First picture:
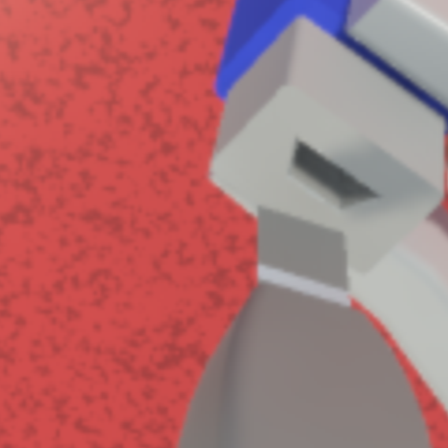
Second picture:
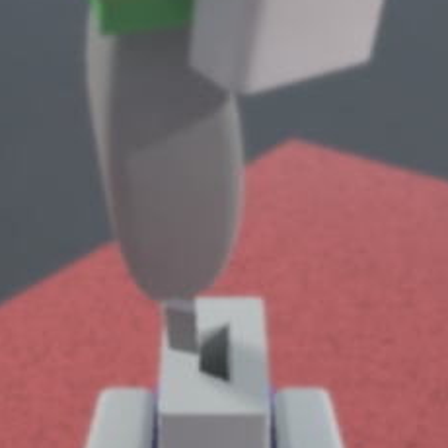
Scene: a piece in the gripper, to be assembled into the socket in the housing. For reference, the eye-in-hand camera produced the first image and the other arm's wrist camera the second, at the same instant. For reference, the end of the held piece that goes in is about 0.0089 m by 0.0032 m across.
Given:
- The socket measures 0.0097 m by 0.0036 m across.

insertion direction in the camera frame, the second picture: [0.00, 0.93, 0.38]

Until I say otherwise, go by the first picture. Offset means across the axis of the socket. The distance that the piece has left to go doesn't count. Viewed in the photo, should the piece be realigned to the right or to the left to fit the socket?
Right
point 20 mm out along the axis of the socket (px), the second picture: (214, 208)
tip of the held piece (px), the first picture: (294, 229)
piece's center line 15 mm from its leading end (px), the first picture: (298, 355)
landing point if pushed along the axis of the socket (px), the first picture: (297, 209)

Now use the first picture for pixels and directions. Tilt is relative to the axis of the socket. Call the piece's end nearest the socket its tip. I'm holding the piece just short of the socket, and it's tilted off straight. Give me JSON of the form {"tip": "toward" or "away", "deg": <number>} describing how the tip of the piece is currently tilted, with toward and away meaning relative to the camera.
{"tip": "toward", "deg": 7}

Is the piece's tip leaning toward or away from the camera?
It's leaning toward the camera.
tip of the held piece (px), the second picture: (178, 328)
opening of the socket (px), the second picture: (214, 350)

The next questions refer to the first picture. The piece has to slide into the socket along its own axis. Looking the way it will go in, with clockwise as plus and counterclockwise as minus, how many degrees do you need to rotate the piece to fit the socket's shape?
+12°

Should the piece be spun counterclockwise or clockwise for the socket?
Clockwise

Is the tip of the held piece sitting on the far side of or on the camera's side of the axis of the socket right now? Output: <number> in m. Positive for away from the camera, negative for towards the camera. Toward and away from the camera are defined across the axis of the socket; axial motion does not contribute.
0.0035
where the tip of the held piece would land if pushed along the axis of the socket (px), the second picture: (178, 349)
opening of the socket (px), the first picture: (326, 181)

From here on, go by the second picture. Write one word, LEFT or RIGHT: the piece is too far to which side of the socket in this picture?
LEFT
